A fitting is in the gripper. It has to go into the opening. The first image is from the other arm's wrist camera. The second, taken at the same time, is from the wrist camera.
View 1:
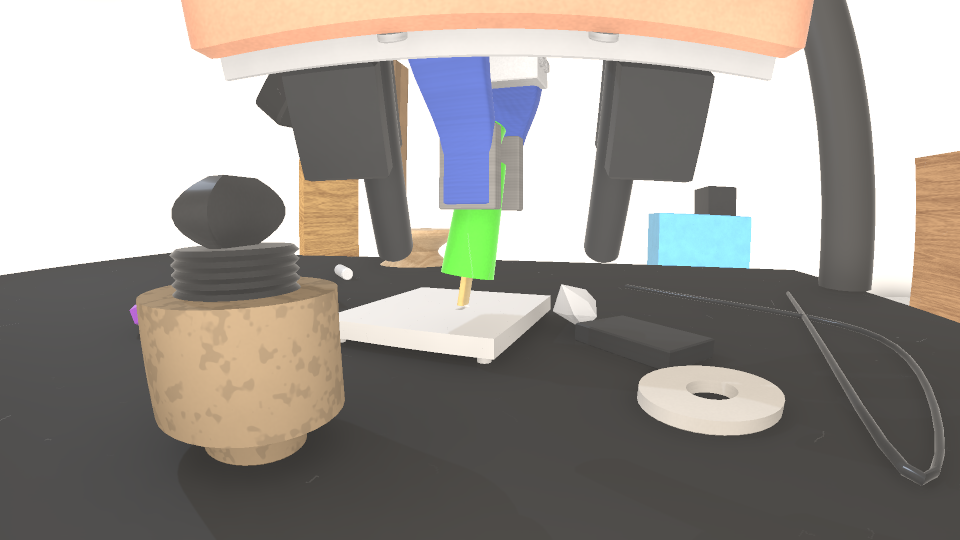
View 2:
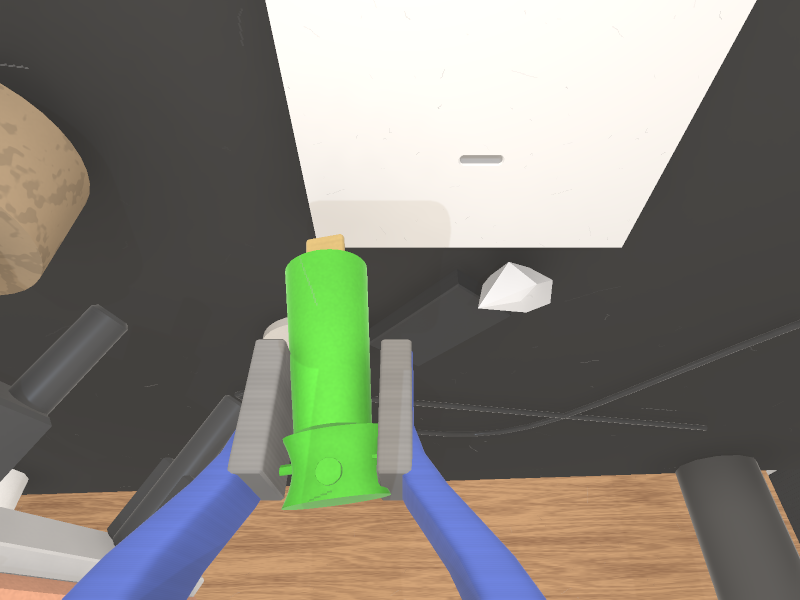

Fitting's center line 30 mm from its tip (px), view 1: (476,219)
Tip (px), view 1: (462,304)
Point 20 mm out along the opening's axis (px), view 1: (462,263)

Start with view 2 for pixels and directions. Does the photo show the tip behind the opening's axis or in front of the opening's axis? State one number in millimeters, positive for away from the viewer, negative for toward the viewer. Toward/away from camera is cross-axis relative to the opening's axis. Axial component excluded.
17.3

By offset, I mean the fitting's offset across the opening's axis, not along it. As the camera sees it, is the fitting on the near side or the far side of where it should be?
the far side

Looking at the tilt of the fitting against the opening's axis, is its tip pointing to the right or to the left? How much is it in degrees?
Left, 7°

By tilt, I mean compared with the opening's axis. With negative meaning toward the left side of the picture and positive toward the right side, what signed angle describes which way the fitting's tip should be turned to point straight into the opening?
+7°

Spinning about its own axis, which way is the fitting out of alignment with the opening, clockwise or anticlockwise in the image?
It's out anticlockwise.
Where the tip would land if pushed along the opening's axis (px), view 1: (463,331)

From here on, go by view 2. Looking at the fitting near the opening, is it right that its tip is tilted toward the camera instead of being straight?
Yes
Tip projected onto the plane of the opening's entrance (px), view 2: (328,213)
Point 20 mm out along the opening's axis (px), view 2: (490,217)

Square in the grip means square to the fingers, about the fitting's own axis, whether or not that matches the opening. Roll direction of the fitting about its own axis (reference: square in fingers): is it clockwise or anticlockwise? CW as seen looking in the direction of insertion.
Anticlockwise
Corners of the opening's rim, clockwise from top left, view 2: (460,156), (503,156), (501,164), (459,164)

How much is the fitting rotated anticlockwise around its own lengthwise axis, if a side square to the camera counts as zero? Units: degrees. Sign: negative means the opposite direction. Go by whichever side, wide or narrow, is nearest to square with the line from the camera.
14
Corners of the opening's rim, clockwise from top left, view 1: (455,309), (464,305), (469,305), (460,310)
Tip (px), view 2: (325,239)
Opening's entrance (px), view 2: (481,160)
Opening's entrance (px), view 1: (462,307)
